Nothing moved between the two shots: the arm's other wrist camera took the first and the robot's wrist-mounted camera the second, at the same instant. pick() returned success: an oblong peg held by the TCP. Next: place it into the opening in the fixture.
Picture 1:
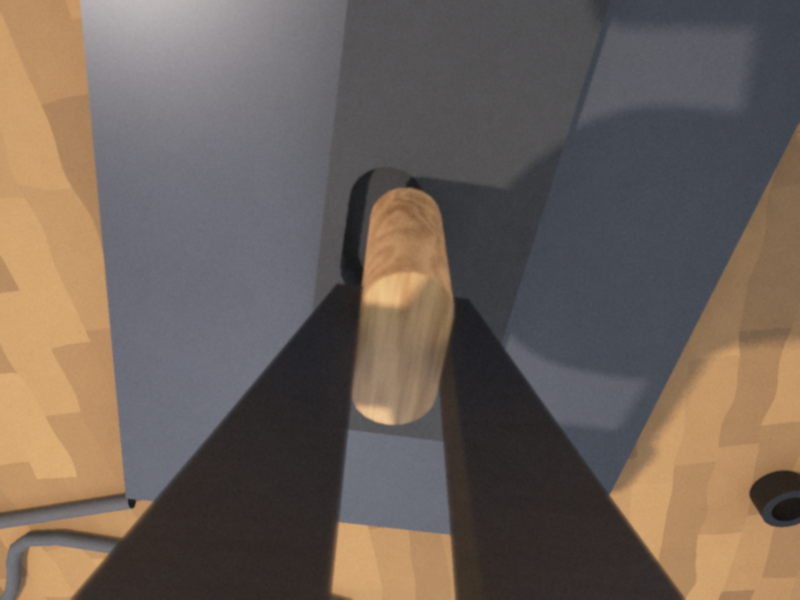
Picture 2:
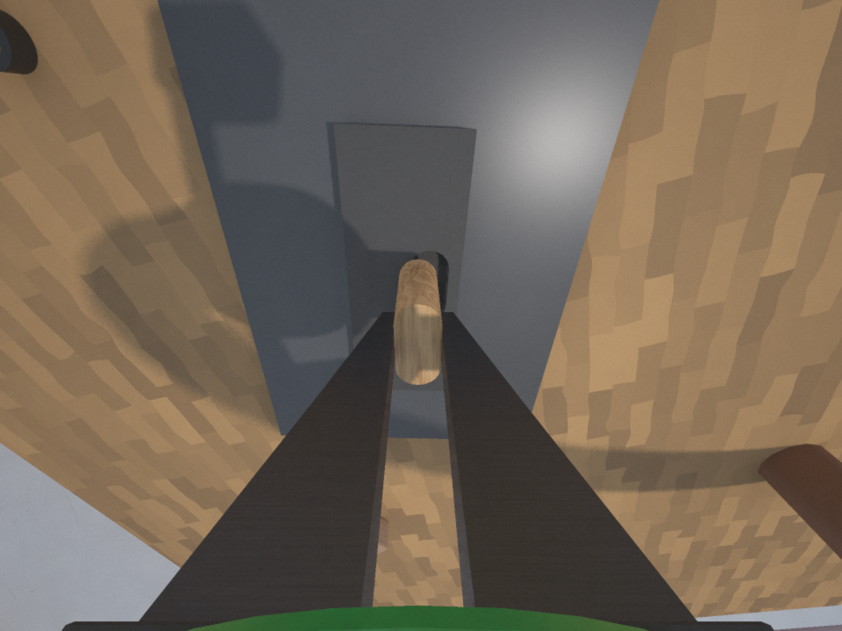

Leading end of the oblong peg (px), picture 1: (400, 256)
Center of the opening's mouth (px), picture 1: (380, 237)
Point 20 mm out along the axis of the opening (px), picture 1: (378, 277)
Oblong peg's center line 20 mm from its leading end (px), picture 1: (400, 301)
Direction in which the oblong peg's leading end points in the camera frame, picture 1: [0.00, -0.52, 0.85]
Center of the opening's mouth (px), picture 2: (428, 287)
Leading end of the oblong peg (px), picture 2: (417, 295)
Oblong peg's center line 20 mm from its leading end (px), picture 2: (417, 319)
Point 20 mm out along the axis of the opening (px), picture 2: (429, 309)
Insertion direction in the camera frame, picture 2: [0.00, -0.52, 0.85]
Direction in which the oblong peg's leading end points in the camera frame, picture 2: [0.00, -0.52, 0.85]
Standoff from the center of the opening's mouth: 8 mm
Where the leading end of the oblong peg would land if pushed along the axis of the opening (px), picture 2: (417, 287)
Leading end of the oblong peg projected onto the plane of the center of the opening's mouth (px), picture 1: (400, 240)
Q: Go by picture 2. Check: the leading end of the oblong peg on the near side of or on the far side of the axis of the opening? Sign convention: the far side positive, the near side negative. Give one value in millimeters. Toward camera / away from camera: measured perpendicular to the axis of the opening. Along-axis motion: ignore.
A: 0
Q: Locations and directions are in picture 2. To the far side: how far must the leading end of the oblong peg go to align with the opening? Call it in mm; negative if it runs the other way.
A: 0
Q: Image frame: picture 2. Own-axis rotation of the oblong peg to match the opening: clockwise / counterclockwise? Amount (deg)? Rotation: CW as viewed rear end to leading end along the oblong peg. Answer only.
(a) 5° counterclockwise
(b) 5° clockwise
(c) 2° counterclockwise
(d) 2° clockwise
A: d
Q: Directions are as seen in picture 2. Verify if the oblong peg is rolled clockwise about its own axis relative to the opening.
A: No
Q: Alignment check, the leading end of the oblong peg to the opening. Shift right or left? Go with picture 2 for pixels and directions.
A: Right
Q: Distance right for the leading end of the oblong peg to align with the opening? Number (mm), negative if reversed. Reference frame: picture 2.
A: 5
